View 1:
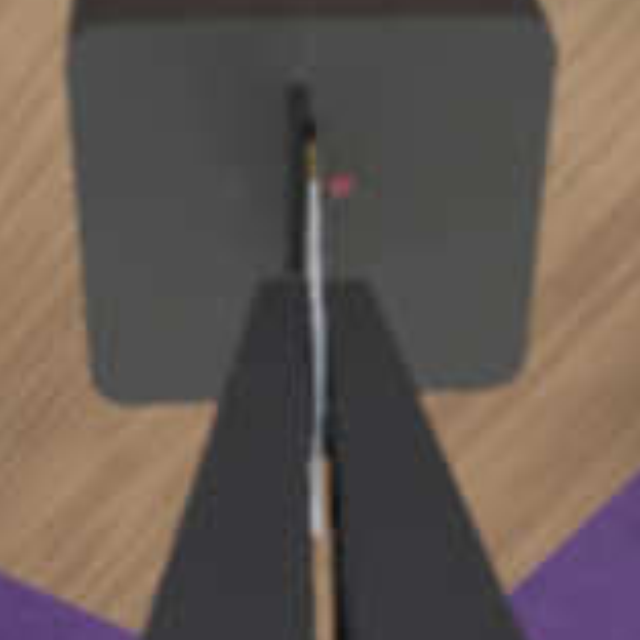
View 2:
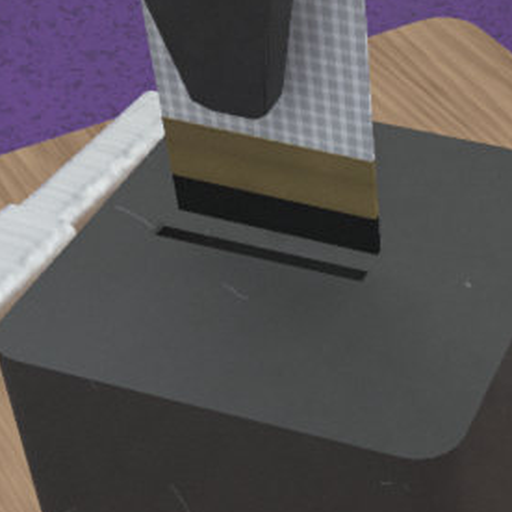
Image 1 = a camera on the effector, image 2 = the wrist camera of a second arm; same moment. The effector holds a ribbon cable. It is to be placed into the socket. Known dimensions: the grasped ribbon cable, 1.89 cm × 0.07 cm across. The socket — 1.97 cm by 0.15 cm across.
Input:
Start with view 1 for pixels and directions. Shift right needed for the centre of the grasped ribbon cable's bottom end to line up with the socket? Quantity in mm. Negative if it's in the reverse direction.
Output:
-0.8
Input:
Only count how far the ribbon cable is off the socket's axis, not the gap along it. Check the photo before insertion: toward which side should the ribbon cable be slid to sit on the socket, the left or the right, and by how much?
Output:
The left, 0.8 mm
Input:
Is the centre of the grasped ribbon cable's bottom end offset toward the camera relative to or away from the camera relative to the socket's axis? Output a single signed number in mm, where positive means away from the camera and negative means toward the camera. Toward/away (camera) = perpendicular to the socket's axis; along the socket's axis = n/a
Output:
+1.6
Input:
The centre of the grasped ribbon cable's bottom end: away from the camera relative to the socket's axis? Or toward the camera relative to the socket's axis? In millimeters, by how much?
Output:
away, 1.6 mm
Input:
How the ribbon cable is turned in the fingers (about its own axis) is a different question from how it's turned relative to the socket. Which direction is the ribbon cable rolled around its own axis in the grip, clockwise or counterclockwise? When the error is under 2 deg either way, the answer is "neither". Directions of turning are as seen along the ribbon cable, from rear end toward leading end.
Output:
neither
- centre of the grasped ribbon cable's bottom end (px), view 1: (309, 210)
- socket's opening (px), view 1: (297, 185)
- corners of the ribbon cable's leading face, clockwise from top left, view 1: (306, 119), (314, 119), (312, 295), (304, 295)
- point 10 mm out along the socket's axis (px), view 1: (305, 249)
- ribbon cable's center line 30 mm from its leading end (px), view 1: (317, 440)
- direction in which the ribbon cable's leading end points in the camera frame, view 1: [-0.06, -0.55, 0.83]
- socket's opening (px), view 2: (260, 250)
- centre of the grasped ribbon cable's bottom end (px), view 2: (278, 229)
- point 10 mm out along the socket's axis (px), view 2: (249, 155)
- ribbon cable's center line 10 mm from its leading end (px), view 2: (266, 136)
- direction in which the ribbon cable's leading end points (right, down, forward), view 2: [-0.02, 0.70, 0.72]
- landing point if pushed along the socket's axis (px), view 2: (280, 247)
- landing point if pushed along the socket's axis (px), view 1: (308, 198)
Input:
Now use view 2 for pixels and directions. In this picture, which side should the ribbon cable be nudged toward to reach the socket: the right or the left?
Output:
It should be nudged toward the left.
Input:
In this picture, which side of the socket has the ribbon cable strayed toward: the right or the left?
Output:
It has strayed toward the right.
